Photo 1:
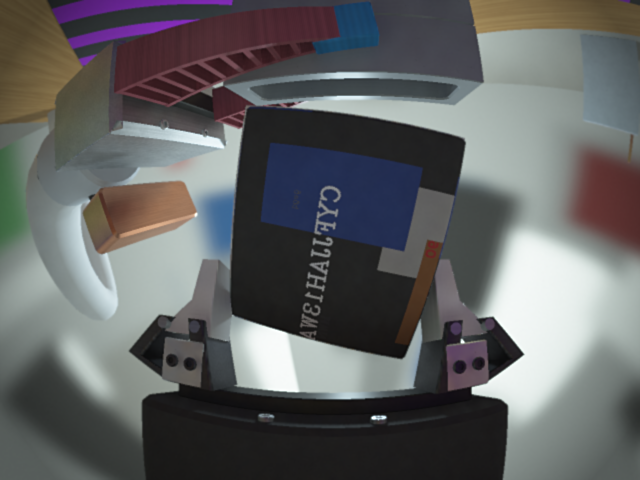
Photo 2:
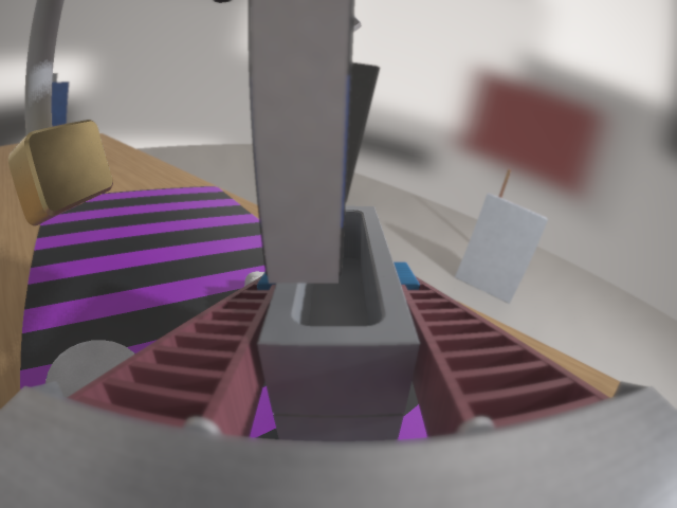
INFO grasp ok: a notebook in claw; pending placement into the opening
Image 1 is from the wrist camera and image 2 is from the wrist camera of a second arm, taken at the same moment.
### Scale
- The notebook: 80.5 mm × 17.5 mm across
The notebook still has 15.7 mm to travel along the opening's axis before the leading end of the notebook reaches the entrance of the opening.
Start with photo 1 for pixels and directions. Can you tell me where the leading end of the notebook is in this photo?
[354, 118]
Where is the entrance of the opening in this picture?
[353, 87]
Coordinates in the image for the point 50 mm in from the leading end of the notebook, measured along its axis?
[332, 247]
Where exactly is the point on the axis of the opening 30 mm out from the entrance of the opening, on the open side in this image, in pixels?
[353, 158]
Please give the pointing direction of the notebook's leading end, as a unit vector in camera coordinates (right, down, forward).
[0.16, -0.95, -0.27]
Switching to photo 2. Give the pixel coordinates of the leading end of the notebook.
[308, 202]
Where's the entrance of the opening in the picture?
[338, 247]
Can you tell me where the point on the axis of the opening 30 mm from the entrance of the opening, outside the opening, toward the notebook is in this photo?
[338, 159]
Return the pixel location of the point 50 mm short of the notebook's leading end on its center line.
[308, 43]
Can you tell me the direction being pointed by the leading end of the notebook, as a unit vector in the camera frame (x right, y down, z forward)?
[-0.03, 0.82, 0.57]
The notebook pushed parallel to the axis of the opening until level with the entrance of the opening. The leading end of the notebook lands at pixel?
[310, 246]
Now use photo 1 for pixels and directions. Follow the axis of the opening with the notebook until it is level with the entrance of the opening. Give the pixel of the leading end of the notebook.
[353, 79]
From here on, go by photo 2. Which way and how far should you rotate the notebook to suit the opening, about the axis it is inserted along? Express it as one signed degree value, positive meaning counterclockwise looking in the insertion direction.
-3.0°
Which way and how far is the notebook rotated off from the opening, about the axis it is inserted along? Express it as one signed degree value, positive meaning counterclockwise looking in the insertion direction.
+3.0°
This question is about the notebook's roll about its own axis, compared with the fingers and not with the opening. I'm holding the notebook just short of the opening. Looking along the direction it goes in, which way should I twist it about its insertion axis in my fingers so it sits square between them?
Clockwise
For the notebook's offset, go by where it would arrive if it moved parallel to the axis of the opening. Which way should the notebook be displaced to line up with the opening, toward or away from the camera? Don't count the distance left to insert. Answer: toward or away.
toward
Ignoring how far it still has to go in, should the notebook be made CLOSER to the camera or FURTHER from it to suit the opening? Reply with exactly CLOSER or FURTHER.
CLOSER
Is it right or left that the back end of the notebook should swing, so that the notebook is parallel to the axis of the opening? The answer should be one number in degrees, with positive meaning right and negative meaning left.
-1.4
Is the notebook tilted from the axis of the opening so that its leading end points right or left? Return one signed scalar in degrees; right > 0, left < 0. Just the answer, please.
-1.4
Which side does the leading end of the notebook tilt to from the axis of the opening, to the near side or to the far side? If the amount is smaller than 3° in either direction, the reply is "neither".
Far side
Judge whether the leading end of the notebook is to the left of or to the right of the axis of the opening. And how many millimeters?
Left, 9.8 mm
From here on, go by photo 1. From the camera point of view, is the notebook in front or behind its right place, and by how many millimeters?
In front, 9.8 mm
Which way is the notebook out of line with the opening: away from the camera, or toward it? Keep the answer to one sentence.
It is out of line toward the camera.
